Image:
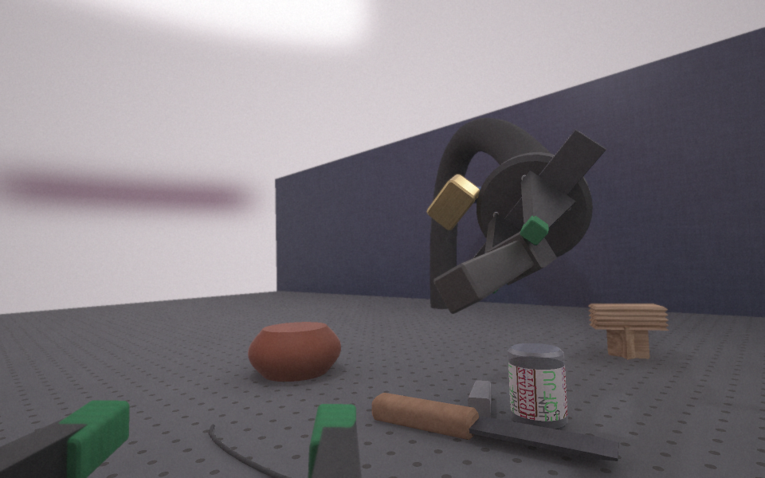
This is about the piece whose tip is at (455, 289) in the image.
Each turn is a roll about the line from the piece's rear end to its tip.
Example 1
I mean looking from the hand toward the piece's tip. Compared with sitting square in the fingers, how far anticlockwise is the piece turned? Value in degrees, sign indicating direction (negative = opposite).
20

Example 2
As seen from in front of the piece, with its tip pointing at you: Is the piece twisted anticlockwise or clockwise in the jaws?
Clockwise

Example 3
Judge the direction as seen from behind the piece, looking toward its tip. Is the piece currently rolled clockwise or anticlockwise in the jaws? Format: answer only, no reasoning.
Anticlockwise
